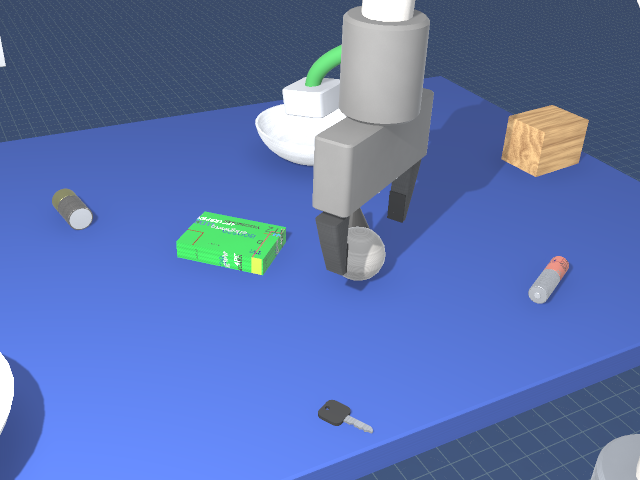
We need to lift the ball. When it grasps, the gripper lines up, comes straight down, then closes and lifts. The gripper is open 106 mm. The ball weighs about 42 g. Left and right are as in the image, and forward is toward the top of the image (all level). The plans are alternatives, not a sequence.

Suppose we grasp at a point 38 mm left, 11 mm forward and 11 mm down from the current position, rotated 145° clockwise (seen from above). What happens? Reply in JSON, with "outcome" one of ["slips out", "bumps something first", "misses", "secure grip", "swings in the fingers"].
{"outcome": "slips out"}

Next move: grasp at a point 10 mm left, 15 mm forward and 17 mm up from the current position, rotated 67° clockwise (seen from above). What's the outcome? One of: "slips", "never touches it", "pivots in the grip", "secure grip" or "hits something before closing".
never touches it

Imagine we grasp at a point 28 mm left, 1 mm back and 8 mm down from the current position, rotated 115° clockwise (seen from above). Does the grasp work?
No.

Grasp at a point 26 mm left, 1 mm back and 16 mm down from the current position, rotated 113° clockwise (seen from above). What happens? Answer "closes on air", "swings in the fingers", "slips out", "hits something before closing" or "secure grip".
slips out

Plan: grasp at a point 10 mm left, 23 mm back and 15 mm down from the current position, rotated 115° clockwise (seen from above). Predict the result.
A finger catches its edge, and pushes it aside.

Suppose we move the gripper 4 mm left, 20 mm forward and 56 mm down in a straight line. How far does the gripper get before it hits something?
About 49 mm
